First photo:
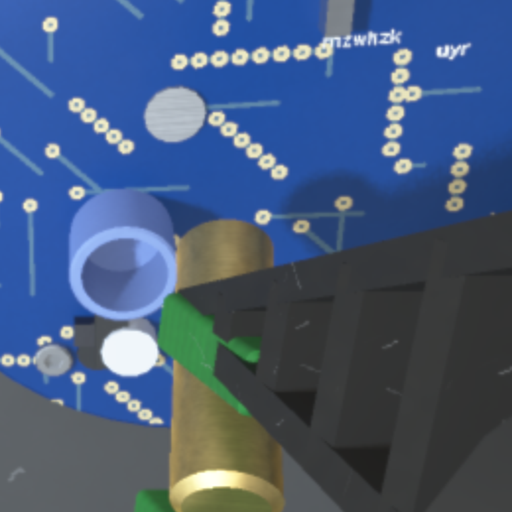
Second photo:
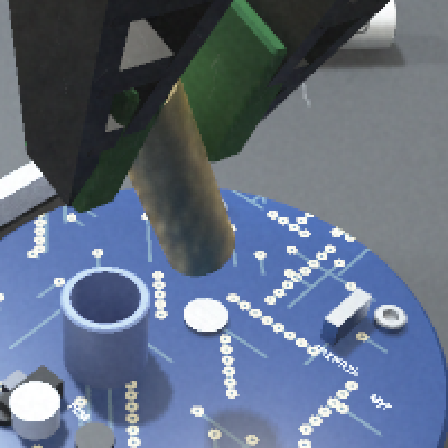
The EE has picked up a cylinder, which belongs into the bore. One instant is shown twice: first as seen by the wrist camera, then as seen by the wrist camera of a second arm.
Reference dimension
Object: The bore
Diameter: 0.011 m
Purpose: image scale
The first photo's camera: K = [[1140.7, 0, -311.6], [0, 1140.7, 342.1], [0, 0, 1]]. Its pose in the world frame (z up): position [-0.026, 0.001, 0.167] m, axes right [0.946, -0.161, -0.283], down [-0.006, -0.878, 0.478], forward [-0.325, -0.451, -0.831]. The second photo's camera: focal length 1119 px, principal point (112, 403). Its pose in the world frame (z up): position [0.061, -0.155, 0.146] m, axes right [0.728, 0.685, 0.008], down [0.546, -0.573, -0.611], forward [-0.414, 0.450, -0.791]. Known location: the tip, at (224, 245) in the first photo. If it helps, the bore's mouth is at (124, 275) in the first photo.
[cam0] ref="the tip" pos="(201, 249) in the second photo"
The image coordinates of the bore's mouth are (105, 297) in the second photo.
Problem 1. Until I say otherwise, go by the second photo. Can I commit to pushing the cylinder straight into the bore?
Not yet. Swing the cylinder's rear end 16.2 deg right and 13.4 deg to the far side, pivoting on its tip. Shift the cylinder 14.0 mm left. Then push it straight in.
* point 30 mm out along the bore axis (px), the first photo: (133, 390)
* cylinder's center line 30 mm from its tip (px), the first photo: (225, 447)
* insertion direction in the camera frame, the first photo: [0.28, -0.48, 0.83]
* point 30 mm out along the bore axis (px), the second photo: (106, 142)
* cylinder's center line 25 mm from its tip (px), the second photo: (159, 144)
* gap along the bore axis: 11.2 mm
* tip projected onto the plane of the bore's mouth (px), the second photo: (196, 301)
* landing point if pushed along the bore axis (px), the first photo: (214, 209)
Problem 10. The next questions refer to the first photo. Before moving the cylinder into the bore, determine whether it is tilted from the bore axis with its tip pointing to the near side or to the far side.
near side
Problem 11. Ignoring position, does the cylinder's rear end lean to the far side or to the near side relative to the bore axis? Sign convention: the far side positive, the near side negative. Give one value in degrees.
19.6
